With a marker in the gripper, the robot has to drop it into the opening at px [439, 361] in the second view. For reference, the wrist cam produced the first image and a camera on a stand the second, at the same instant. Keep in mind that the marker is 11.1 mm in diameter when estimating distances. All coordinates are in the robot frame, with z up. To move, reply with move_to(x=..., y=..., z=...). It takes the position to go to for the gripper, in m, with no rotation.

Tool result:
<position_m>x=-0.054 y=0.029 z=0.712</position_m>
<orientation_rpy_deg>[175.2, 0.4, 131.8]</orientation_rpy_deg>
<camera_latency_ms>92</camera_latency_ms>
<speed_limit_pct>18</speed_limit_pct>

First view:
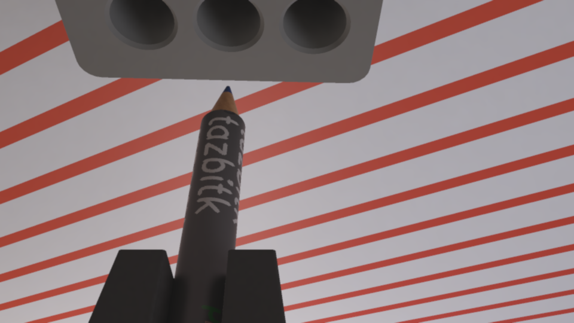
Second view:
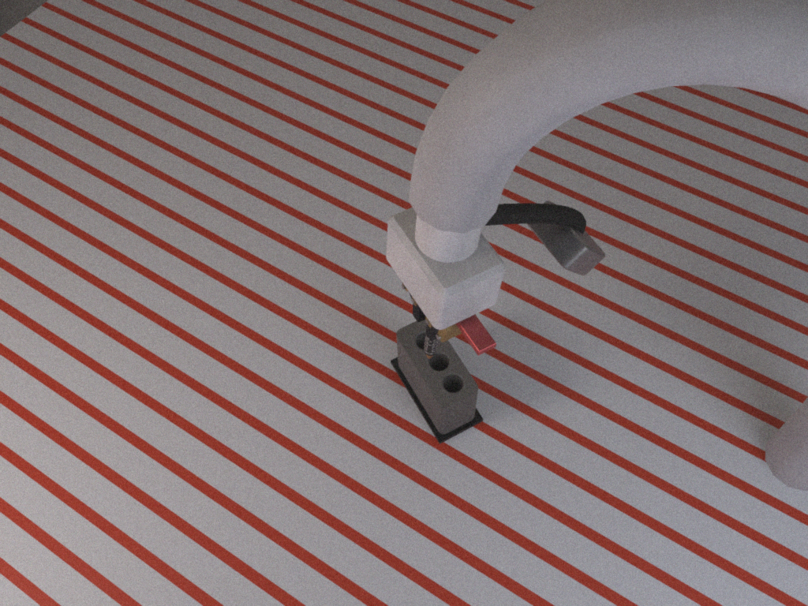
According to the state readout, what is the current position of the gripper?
x=-0.054 y=0.029 z=0.712

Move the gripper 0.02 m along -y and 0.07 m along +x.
move_to(x=0.016, y=0.009, z=0.712)

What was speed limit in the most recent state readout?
18%
